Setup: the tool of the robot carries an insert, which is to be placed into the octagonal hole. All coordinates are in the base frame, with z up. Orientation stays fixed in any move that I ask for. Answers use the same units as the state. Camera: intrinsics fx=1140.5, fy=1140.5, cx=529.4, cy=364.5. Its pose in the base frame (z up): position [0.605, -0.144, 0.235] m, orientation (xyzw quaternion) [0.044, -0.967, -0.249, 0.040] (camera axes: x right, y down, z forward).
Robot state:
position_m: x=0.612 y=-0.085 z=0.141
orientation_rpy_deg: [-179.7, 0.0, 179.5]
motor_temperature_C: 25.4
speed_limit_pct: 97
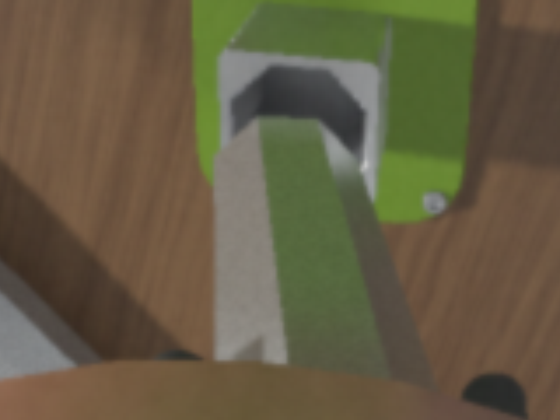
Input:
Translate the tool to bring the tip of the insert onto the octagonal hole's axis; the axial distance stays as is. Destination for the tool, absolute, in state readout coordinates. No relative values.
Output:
x=0.612 y=-0.087 z=0.141
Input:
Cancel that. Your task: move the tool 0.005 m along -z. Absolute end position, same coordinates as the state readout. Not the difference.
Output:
x=0.612 y=-0.085 z=0.136
